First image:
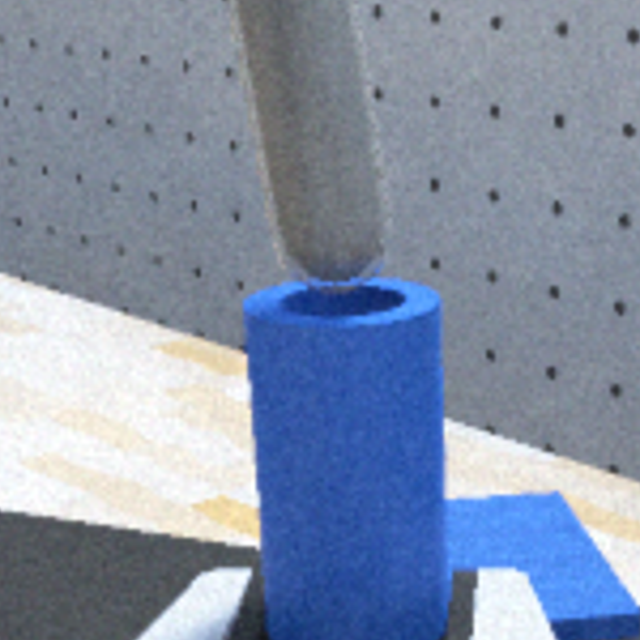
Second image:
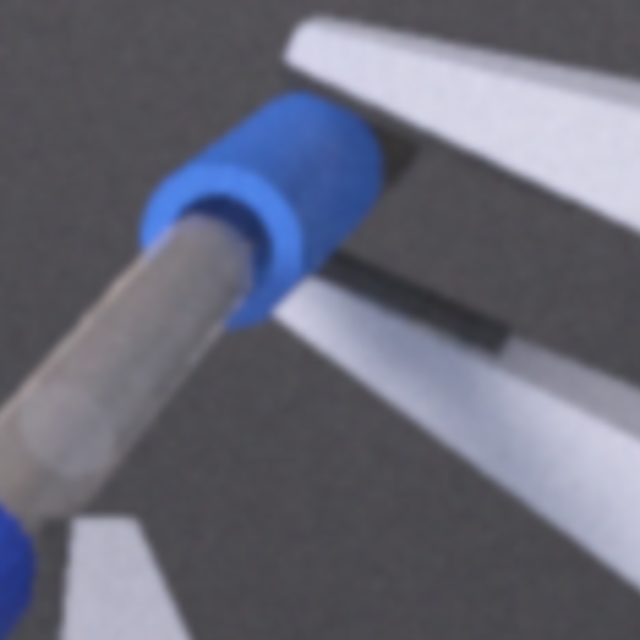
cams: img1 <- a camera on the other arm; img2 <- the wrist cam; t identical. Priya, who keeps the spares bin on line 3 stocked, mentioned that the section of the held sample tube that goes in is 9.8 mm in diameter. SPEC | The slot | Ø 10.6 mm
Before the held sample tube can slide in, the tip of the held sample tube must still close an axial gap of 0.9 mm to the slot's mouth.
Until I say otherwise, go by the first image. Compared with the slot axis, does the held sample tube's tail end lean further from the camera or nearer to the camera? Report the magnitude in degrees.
Nearer, 1 degree
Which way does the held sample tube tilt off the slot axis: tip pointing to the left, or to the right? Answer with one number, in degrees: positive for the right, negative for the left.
7
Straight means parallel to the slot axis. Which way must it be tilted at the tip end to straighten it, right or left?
left
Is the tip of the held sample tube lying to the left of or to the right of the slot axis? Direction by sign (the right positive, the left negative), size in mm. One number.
0.1
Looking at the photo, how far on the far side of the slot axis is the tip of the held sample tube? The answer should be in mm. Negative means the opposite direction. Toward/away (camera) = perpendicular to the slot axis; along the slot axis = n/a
0.0
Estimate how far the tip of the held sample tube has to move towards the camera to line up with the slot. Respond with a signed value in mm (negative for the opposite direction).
0.0
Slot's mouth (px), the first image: (342, 300)
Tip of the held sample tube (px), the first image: (342, 289)
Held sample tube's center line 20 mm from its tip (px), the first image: (298, 38)
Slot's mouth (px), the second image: (221, 247)
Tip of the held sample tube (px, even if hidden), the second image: (218, 249)
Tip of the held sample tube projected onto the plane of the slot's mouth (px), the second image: (221, 246)
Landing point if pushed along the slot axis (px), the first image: (343, 300)
